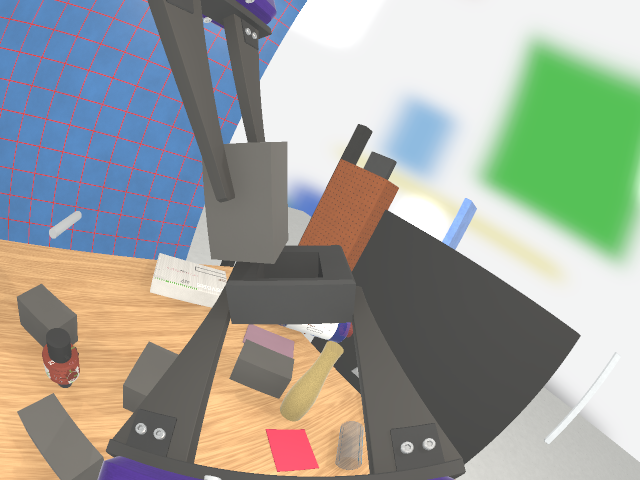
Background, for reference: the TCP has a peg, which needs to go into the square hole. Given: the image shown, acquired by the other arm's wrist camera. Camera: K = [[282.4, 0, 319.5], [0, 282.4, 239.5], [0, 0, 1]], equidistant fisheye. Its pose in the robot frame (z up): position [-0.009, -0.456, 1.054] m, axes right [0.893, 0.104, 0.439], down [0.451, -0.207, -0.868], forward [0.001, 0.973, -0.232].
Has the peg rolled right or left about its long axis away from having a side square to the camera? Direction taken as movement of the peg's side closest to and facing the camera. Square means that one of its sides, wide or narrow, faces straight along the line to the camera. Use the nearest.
left
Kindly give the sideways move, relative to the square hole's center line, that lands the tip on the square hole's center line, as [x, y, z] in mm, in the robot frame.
[16.3, 4.6, 8.1]
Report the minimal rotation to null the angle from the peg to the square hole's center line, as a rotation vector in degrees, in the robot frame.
[0, 0, 0]
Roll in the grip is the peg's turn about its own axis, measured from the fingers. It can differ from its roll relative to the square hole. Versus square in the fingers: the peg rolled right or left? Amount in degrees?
right, 8.0 deg
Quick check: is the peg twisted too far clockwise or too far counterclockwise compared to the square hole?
clockwise
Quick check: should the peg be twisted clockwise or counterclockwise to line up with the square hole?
counterclockwise
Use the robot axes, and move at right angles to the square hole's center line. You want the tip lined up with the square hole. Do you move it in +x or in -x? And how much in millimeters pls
+x, 16 mm
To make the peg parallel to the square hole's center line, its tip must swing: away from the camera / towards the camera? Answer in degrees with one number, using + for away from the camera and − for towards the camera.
0.0
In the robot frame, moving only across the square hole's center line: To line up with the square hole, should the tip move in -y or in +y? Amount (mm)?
+y, 5 mm
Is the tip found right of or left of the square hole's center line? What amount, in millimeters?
left, 19 mm
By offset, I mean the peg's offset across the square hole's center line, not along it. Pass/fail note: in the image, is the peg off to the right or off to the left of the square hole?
Off to the left
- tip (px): (252, 248)
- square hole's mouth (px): (290, 263)
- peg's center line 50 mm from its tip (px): (247, 145)
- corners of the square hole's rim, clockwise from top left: (263, 252), (318, 251), (323, 277), (255, 278)
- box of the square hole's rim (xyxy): [255, 251, 323, 278]
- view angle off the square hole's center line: 65.1 deg
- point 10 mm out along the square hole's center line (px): (289, 245)
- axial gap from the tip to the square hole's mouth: 9 mm
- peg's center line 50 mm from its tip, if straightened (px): (247, 145)
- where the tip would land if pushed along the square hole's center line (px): (253, 265)
